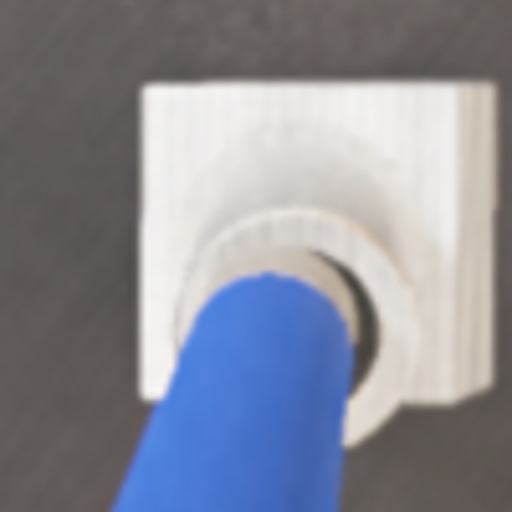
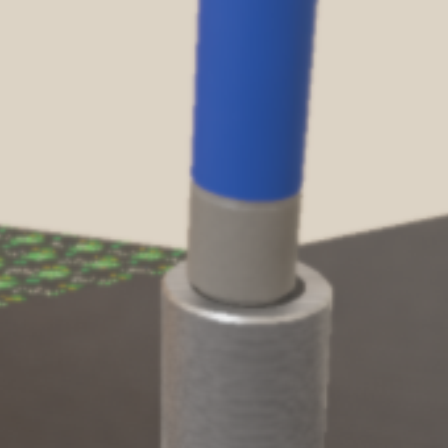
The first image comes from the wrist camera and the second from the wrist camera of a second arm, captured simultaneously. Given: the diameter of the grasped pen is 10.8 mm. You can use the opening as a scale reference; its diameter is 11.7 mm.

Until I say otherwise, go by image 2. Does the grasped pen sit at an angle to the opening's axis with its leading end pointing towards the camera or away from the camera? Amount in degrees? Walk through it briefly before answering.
Leading end at (240, 285)
20 mm back along its center line: (252, 97)
If it were straight, that would be at (244, 94)
The difference has a component of 2.0 px towards the camera
At about 3.33 px/mm, that's 2.0 / 3.33 = 0.6 mm
Its back end leans asin(0.6 / 20) = 2° that way, so its leading end points away from the camera
Final answer: away, 2°
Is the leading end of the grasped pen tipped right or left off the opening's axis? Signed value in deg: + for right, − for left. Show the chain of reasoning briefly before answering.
Leading end at (240, 285)
20 mm back along its center line: (252, 97)
If it were straight, that would be at (244, 94)
The difference has a component of 7.6 px right
At about 10.8 px/mm, that's 7.6 / 10.8 = 0.7 mm
Its back end leans asin(0.7 / 20) = 2° that way, so its leading end points left
Final answer: -2
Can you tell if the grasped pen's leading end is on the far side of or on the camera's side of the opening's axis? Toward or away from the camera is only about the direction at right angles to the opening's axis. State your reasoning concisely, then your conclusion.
Leading end at (240, 285), opening at (248, 283)
Gap along the axis ≈ 0.4 mm
Pushed straight in, it lands at (240, 288)
Its miss has a component of 5.5 px towards the camera
Scale that way ≈ 4.05 px/mm
Offset = 5.5 / 4.05 = 1.4 mm
Final answer: camera's side
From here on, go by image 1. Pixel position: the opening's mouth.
(295, 333)
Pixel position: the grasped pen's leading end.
(277, 321)
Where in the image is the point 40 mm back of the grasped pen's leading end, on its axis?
(241, 462)
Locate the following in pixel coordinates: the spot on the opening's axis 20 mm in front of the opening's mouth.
(293, 387)
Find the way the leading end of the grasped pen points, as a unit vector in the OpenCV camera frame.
[0.05, -0.03, 1.00]
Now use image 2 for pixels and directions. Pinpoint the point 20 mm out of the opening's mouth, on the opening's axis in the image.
(252, 93)
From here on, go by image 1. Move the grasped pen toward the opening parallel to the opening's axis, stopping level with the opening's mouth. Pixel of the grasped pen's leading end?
(277, 320)
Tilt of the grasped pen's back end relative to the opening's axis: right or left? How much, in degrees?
left, 2°
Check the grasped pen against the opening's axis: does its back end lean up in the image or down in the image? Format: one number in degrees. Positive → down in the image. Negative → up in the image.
+2
